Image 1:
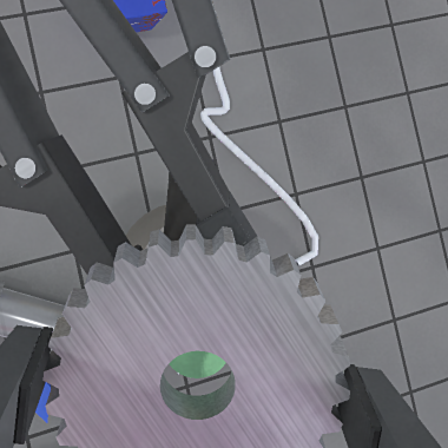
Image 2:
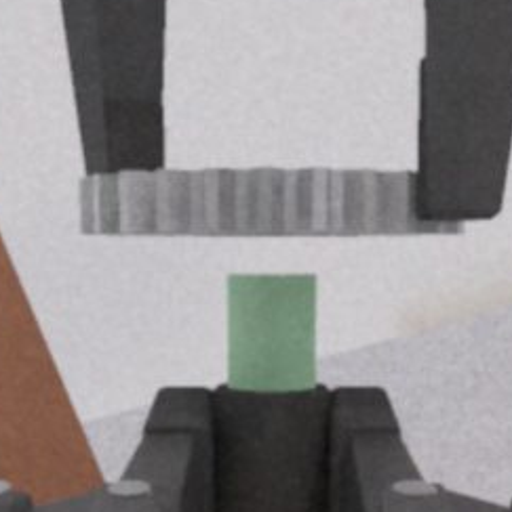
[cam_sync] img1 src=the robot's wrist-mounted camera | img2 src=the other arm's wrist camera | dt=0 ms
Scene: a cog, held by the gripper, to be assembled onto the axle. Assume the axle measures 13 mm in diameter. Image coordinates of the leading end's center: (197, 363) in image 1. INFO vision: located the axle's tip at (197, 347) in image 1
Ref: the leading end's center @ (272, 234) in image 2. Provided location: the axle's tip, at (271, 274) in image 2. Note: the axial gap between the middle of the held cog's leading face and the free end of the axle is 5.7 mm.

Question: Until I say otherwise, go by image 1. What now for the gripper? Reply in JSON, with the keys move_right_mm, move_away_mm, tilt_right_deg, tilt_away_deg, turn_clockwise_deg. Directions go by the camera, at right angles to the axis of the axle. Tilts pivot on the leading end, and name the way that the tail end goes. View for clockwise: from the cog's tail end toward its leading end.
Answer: {"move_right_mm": 0.1, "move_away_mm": 0.0, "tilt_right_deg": 0, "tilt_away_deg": 0, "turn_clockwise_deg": 0}
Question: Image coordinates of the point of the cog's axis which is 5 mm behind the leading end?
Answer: (197, 377)
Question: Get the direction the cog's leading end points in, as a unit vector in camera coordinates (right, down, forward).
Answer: [-0.02, -0.18, 0.98]
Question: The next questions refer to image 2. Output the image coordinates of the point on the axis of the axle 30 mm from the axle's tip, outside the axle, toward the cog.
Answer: (271, 58)
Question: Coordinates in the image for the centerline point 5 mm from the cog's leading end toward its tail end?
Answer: (272, 199)
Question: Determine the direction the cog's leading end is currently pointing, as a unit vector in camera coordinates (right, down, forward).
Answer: [0.00, 0.99, 0.16]
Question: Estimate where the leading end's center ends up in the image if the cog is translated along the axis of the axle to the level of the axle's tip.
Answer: (272, 274)
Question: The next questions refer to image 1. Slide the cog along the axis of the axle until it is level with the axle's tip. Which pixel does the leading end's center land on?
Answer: (196, 347)
